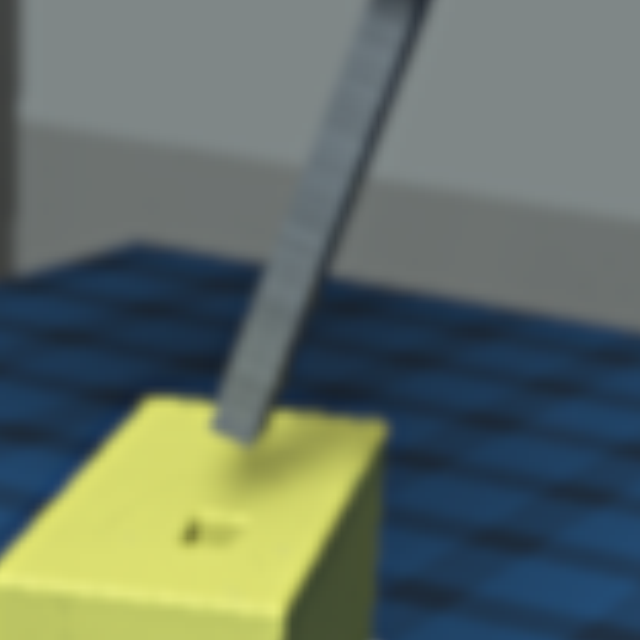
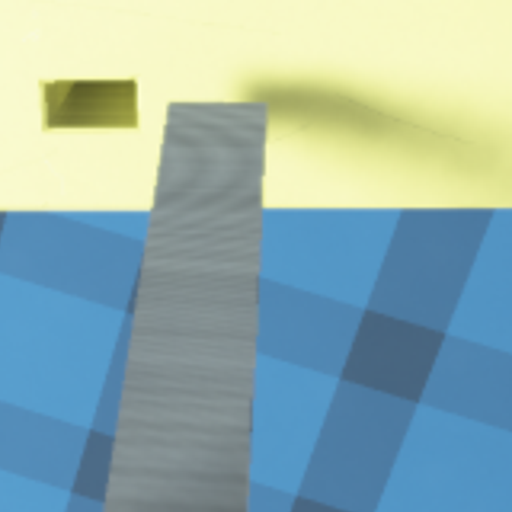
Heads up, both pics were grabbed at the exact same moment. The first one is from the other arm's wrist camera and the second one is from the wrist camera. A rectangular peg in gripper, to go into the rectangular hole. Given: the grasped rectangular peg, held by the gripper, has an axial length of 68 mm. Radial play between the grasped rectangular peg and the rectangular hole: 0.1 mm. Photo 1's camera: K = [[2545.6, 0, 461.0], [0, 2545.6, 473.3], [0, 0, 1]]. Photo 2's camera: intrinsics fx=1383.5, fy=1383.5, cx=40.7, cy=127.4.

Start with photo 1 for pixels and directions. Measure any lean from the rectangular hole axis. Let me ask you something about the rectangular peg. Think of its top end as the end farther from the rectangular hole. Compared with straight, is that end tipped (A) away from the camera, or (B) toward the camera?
B

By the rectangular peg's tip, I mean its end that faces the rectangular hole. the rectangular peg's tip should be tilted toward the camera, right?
yes

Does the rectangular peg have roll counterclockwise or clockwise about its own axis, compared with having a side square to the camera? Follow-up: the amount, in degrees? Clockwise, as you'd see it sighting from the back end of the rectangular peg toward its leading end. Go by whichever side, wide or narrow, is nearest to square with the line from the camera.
Can't tell exactly from this view: somewhere between 31° clockwise and 2° counterclockwise. A closer look or another angle would help.

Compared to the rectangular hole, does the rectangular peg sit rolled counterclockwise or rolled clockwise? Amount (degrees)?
3° clockwise

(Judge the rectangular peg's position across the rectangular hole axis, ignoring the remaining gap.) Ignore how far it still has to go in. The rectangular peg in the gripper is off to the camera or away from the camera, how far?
Away from the camera, 14.2 mm.

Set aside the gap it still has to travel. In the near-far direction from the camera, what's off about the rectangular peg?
It's too far from the camera.
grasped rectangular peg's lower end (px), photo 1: x=238, y=428
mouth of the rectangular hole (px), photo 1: x=211, y=530
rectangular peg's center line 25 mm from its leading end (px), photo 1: x=311, y=234
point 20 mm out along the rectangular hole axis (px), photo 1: x=220, y=358
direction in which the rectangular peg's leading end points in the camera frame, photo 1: [-0.36, 0.88, 0.31]
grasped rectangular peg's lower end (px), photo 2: x=217, y=122
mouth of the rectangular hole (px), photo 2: x=90, y=105
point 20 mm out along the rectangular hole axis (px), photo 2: x=60, y=164
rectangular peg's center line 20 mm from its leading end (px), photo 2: x=204, y=246
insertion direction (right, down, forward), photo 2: [0.18, -0.30, 0.94]
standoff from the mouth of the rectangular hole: 8.0 mm
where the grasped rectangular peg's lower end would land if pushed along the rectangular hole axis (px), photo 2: x=221, y=100
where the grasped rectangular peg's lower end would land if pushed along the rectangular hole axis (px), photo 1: x=235, y=492
